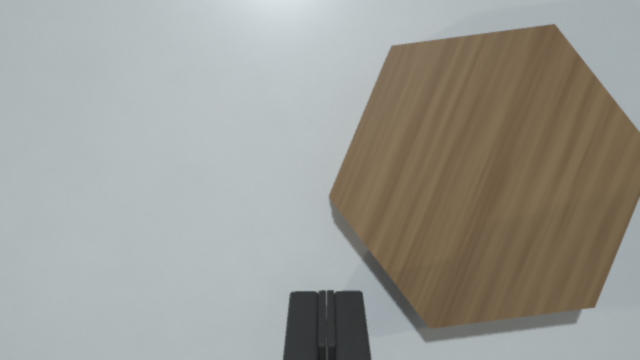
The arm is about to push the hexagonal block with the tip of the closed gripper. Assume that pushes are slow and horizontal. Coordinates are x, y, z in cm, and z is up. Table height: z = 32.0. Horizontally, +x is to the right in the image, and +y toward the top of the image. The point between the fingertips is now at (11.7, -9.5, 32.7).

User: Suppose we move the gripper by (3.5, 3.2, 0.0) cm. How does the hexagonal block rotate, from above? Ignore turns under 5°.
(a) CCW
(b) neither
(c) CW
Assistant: b
